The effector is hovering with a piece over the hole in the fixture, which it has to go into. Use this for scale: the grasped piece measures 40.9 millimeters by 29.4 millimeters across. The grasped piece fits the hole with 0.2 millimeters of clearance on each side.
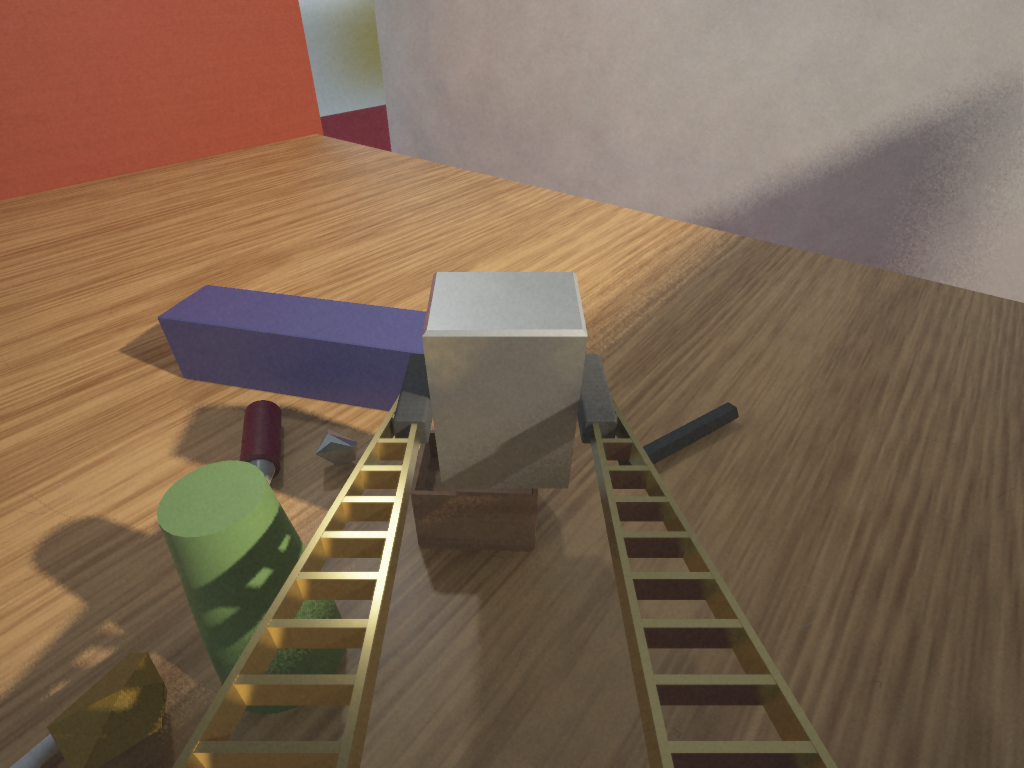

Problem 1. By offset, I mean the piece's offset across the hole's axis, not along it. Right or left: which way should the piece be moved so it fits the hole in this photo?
left
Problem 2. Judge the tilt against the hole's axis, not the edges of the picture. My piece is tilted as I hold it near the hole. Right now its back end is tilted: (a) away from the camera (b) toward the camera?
b
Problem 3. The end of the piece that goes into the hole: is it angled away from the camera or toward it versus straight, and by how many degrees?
Away from the camera, 6.0°
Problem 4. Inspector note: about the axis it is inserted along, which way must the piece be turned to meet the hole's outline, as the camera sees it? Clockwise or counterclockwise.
clockwise
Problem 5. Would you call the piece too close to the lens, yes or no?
Yes
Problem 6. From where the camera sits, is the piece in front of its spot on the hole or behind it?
in front
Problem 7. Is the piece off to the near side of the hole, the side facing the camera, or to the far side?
near
